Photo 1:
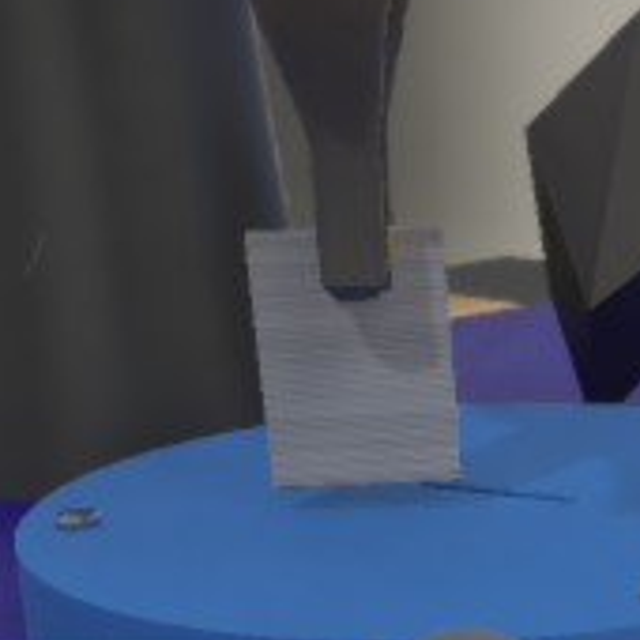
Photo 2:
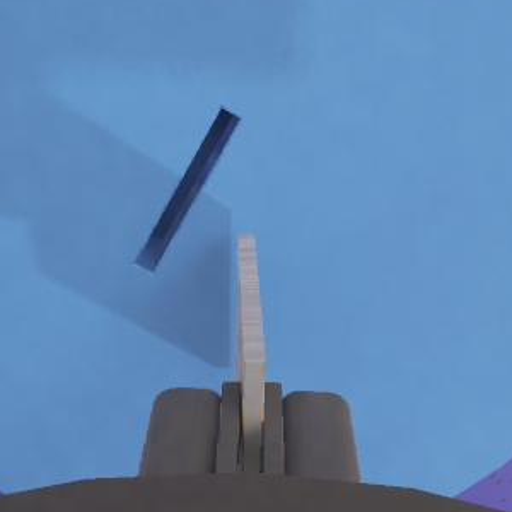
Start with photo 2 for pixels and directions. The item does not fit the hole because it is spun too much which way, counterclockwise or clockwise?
counterclockwise
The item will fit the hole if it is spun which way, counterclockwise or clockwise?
clockwise
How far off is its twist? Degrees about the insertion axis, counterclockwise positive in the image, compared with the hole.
+28
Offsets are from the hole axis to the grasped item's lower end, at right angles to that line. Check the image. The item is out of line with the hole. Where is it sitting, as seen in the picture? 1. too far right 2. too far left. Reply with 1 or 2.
1
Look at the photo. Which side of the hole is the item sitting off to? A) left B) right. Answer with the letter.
B
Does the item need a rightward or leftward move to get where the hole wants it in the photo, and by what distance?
Leftward, 10.0 mm
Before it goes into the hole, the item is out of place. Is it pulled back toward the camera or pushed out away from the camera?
Pushed out
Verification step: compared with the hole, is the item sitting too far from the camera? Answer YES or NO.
YES
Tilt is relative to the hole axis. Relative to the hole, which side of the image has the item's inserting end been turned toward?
Left
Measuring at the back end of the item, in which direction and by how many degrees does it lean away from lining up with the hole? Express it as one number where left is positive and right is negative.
-3°
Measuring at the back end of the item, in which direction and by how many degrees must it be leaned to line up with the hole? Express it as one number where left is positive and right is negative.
+3°
